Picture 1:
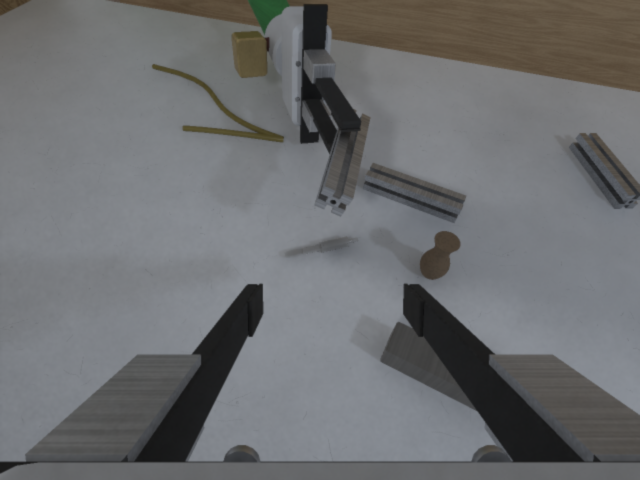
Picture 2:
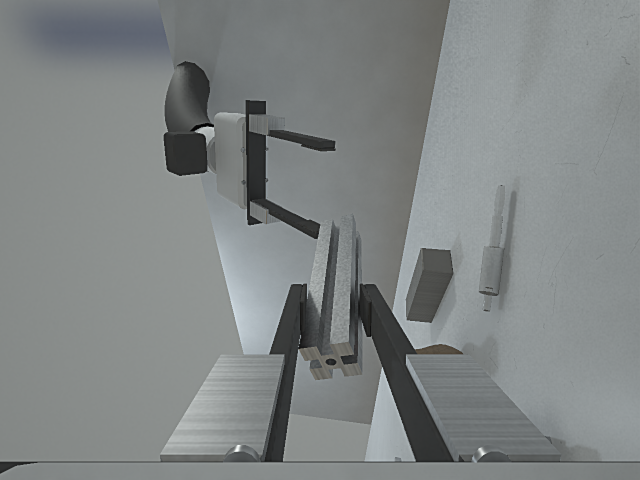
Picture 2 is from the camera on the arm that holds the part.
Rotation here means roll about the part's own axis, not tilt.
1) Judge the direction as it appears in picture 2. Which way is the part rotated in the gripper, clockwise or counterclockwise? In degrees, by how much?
19° counterclockwise
